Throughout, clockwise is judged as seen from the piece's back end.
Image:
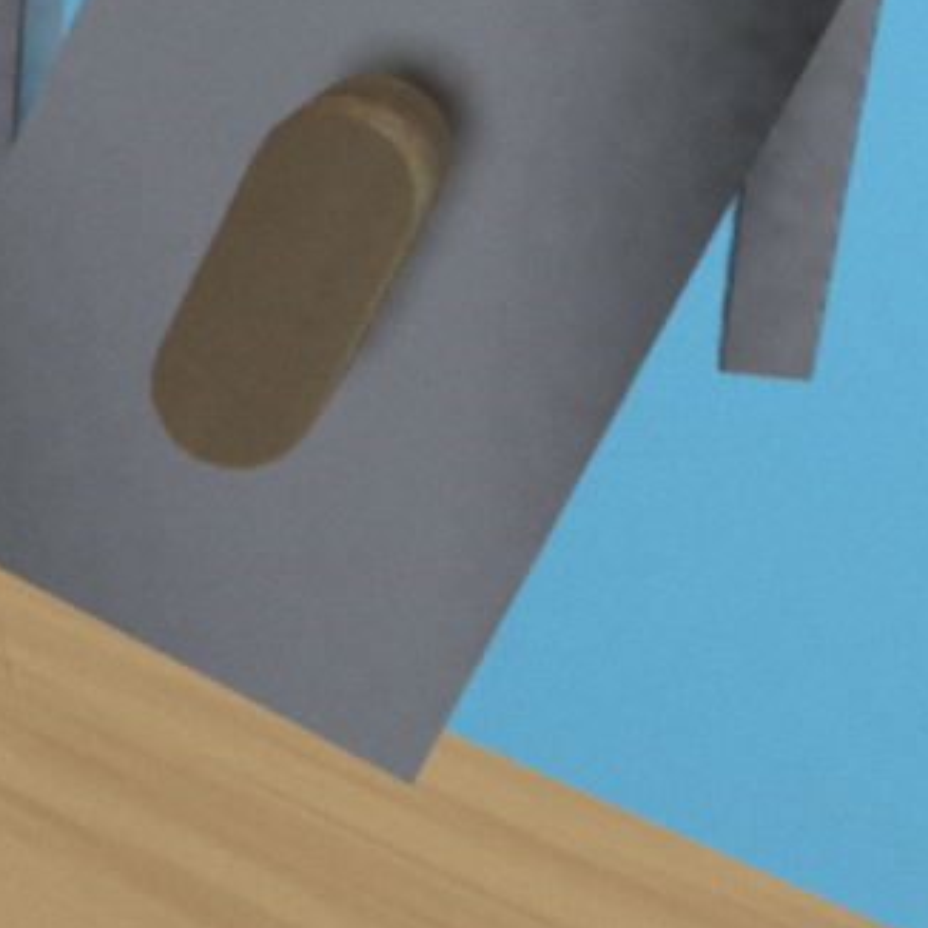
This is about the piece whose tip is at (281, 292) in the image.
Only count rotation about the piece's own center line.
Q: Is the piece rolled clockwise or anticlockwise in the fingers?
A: anticlockwise
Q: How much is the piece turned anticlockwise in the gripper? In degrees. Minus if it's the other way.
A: 21.6
